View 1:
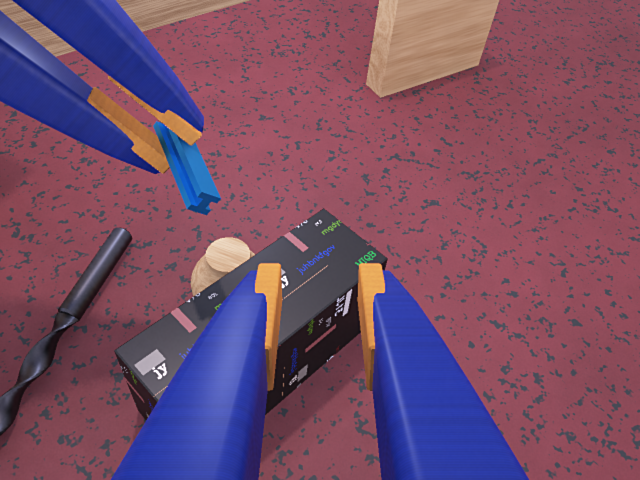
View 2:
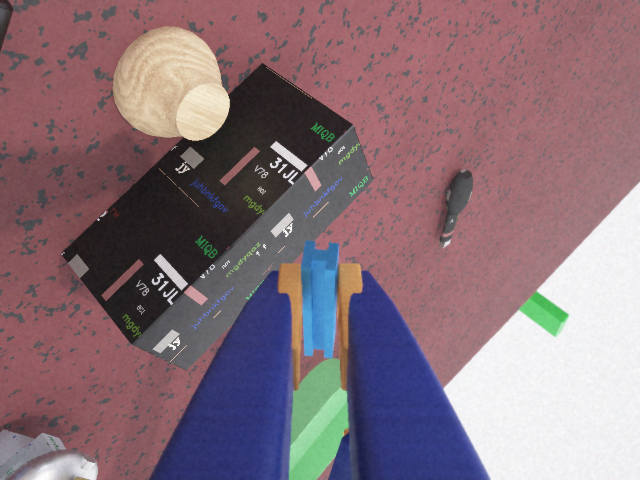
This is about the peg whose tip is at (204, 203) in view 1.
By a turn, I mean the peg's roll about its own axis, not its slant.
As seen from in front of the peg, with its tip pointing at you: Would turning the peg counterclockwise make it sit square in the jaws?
no
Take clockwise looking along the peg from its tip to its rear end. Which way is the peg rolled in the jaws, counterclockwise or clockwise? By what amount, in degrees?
7° counterclockwise
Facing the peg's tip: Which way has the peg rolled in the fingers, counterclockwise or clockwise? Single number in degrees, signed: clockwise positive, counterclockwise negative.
-7
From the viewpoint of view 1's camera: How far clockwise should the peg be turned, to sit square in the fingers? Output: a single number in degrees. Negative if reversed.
7
